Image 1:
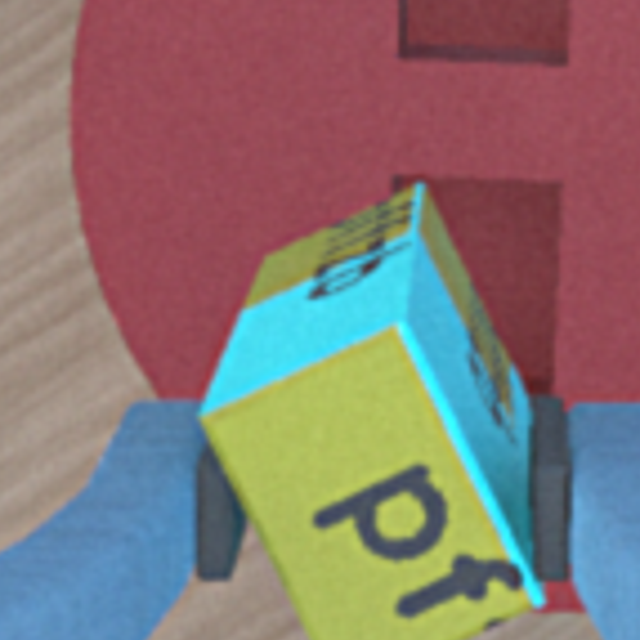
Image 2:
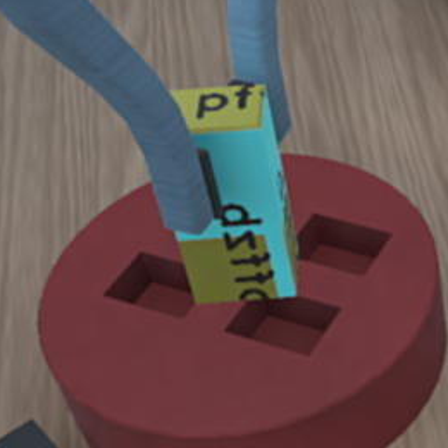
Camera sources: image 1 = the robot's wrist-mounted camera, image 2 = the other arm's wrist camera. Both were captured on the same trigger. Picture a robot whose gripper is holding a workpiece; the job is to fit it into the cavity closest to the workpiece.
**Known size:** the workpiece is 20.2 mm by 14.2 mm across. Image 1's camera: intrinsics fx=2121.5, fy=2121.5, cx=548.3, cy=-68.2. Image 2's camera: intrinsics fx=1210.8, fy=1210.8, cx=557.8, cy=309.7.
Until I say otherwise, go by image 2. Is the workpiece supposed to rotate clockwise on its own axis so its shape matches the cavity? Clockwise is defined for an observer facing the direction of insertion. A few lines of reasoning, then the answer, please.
Across its tip, its midline runs from [203, 282] to [294, 275]
Matched to the cavity, that would run from [210, 268] to [288, 289]
So it's rolled about 28° anticlockwise
Answer: yes
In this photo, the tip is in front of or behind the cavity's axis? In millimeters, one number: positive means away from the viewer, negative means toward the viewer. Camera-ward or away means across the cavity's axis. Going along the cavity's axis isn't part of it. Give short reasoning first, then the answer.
Image 2: tip at [248, 278], cavity at [283, 319]
Image 1: tip at [397, 327], cavity at [472, 294]
Let g be the gap along the axis, d the offset away from image 2's camera, and s the offset to the right in image 2
s ≈ -4.7 mm
In image 2 it looks 10.0 mm out along the axis: 0.7 g + 0.71 d + 0.01 s = 10.0
In image 1 it looks 3.8 mm out along the axis: 0.26 g - 0.73 d + 0.63 s = 3.8
Solving: g = 17.4 mm, d = -3.0 mm
Answer: -3.0
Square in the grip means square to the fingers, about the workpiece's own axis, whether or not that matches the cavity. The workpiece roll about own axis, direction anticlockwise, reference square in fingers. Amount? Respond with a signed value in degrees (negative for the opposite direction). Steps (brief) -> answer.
Across its tip, its midline runs from [203, 282] to [294, 275]
Square in the fingers, that would run from [209, 268] to [289, 288]
So it's rolled about 26° anticlockwise
Answer: 26
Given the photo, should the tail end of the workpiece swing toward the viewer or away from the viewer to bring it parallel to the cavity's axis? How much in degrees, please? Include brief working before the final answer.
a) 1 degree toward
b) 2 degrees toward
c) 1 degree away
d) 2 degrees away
If it were straight, the workpiece would be seen about 47° from end-on
It's seen about 49° from end-on
Its tail end leans 49 - 47 = 2° away from the viewer, so its tip points toward the viewer
Answer: b
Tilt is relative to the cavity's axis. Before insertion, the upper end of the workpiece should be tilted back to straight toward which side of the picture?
Left
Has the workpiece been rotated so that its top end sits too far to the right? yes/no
yes
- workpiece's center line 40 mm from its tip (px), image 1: [374, 497]
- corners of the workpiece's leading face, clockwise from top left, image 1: [277, 259], [419, 192], [517, 394], [376, 461]
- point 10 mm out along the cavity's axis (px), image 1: [466, 324]
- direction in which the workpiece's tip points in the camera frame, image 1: [-0.03, -0.09, 1.00]
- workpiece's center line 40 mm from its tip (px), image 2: [210, 121]
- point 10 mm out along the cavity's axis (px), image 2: [274, 288]
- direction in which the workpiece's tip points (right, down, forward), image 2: [0.00, 0.72, 0.70]
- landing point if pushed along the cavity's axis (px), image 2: [264, 334]
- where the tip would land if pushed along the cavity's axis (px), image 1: [414, 274]
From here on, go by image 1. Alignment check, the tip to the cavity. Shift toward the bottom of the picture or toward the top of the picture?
down
